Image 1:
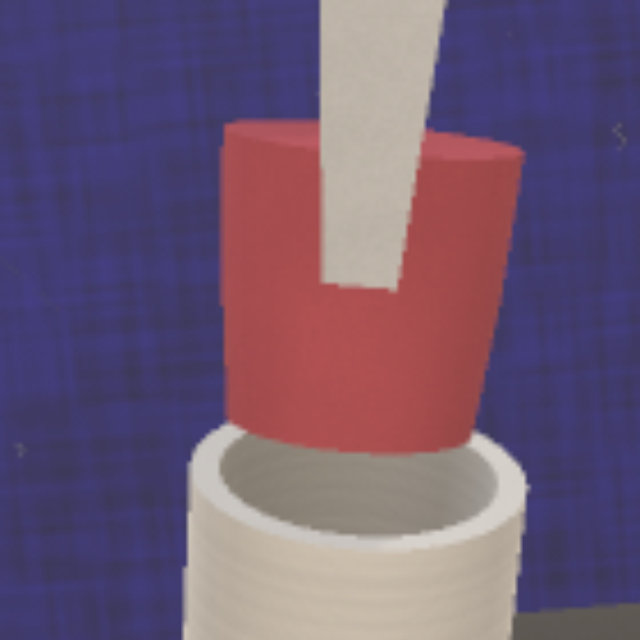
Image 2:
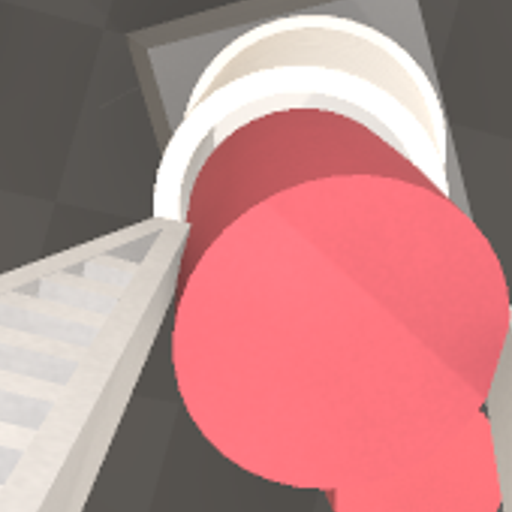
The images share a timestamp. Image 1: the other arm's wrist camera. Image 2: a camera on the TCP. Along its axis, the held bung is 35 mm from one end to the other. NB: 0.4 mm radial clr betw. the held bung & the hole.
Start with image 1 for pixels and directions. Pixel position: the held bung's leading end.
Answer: (349, 425)
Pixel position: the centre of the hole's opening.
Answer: (359, 472)
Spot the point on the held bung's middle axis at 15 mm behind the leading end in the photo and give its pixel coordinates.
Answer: (359, 303)
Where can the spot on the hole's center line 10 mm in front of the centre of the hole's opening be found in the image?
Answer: (364, 398)
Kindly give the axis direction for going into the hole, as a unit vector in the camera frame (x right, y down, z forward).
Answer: [-0.07, 0.89, 0.46]
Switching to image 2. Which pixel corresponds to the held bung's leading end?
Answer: (299, 215)
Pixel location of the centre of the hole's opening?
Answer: (301, 211)
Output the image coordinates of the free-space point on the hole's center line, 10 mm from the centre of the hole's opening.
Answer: (296, 235)
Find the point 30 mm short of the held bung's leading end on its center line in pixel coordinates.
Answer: (338, 316)
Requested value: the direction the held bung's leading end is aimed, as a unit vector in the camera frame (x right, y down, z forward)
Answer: [-0.19, -0.23, 0.95]
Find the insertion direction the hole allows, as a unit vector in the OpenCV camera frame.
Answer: [0.01, -0.18, 0.98]
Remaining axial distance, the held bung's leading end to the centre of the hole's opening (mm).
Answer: 6 mm
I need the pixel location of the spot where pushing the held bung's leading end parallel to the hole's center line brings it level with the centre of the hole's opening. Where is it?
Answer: (302, 200)
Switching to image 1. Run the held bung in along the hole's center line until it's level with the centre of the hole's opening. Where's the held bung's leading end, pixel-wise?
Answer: (346, 472)
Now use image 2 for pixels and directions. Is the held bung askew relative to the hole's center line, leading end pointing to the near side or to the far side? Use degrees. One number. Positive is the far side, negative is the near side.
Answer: -1
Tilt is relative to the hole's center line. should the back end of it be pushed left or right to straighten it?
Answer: left
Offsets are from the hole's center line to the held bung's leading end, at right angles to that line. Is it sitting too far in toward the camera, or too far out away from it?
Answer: Too far in toward the camera
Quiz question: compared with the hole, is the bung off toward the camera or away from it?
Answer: Toward it
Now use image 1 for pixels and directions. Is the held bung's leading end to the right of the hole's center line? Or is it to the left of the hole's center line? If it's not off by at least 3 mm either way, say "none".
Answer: none
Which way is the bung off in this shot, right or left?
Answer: It's off to the left.
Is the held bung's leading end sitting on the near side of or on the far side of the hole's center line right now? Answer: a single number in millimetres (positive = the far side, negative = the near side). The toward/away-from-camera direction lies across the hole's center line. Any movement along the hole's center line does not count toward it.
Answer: 0
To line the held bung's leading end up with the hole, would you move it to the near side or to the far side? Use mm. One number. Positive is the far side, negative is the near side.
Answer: 0
